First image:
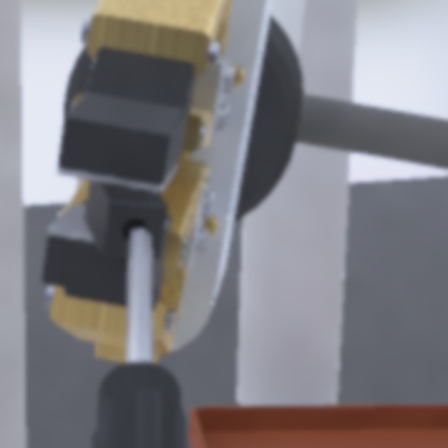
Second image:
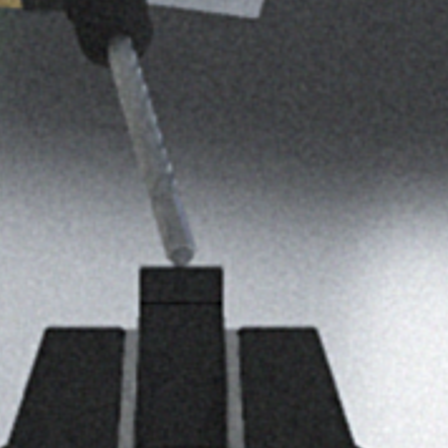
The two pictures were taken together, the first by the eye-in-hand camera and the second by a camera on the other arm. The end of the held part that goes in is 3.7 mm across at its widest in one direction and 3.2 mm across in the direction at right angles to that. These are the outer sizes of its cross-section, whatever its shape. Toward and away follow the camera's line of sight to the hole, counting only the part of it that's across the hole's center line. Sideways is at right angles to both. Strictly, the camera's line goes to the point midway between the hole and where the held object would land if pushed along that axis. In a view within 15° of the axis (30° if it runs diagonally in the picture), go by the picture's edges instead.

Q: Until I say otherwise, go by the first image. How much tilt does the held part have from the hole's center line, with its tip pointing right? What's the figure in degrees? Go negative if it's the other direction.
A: 13
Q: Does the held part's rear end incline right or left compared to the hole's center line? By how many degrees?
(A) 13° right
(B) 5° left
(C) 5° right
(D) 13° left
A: D
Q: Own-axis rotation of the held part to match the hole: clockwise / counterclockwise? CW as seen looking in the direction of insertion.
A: Clockwise
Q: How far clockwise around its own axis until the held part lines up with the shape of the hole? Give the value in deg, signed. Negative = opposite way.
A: 20
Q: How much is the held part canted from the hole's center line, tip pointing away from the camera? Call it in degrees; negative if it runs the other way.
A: -5
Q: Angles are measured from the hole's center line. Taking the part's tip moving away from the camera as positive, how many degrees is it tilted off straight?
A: -5°
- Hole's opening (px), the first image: x=134, y=230
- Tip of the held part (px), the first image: x=139, y=238
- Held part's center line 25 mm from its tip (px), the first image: x=139, y=313
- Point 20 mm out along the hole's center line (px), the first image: x=155, y=264
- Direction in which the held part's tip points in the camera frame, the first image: [-0.02, -0.50, 0.86]
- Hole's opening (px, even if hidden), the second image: x=181, y=291
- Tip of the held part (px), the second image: x=182, y=256
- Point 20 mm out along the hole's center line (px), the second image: x=181, y=165
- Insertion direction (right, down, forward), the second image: [0.00, 0.74, -0.67]
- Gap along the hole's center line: 5.3 mm
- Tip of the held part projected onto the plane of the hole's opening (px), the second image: x=182, y=291
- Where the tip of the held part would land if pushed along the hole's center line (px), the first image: x=134, y=229
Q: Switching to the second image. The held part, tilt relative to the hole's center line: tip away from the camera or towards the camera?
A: Towards
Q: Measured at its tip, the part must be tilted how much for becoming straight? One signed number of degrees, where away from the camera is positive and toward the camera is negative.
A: +7°
